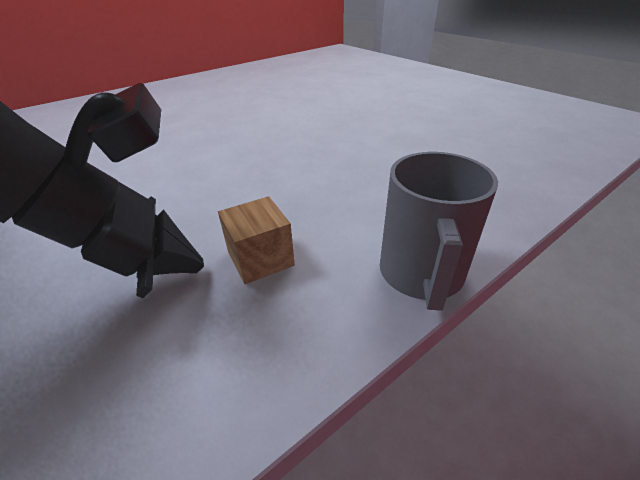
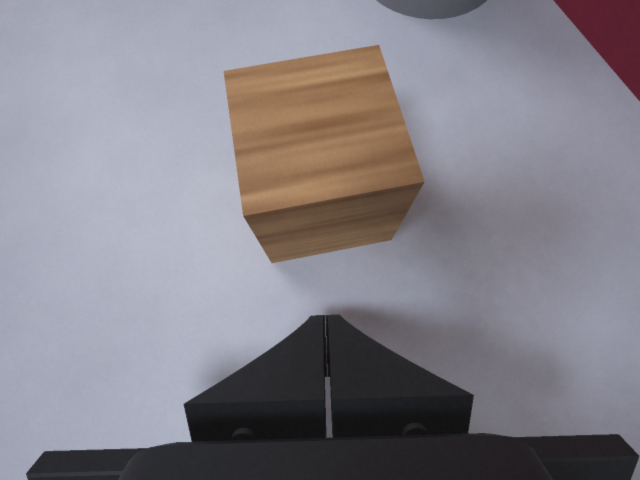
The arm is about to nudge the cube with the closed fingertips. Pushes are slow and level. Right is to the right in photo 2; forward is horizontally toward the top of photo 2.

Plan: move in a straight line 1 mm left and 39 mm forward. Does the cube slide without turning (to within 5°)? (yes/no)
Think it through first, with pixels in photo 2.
The push goes from (325, 326) to (321, 229).
In photo 2, it goes mostly up.
The center of mass is at (319, 167). Projected to the push's height, it's at (319, 188).
The push's line passes through the center of mass.
Pushing up, through the center of mass, slides it with almost no turn.
Answer: yes

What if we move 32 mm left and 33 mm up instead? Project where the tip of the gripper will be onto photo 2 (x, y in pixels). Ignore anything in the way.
(210, 318)

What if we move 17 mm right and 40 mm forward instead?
(366, 226)

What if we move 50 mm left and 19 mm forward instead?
(197, 276)
